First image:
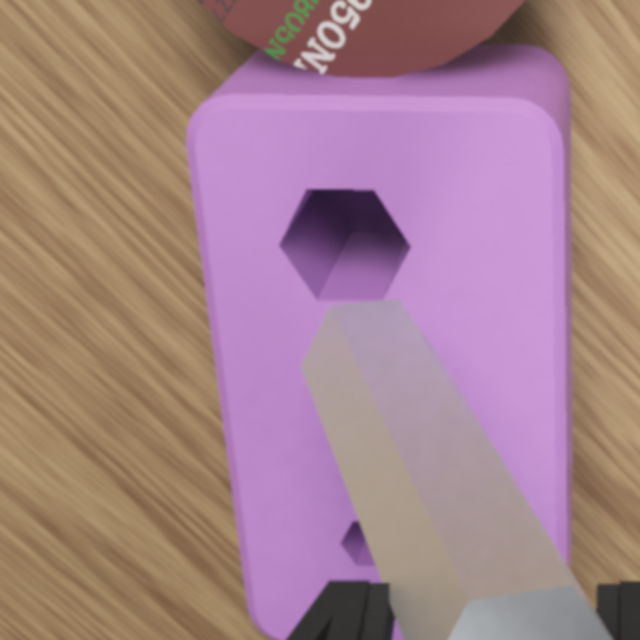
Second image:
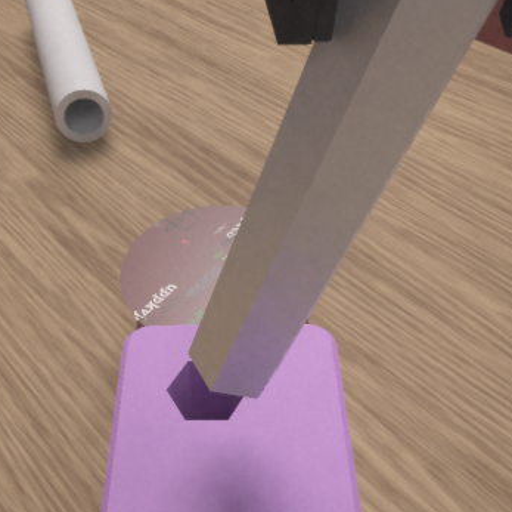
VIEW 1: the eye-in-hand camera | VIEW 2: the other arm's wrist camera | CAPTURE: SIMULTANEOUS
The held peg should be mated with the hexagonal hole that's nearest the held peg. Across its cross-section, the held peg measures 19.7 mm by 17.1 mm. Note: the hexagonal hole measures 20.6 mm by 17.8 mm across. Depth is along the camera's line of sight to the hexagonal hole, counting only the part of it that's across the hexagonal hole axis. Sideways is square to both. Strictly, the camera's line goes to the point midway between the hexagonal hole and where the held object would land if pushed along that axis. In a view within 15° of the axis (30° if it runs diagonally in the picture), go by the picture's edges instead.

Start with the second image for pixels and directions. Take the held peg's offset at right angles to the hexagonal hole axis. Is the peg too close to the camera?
Yes.
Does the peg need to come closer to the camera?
No.
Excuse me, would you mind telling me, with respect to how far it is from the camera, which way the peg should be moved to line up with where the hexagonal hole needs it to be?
Farther from the camera
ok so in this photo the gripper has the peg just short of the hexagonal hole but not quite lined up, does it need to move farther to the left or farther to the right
farther to the left
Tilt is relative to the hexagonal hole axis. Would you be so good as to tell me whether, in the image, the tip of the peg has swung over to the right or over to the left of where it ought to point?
It has swung 18° over to the left.
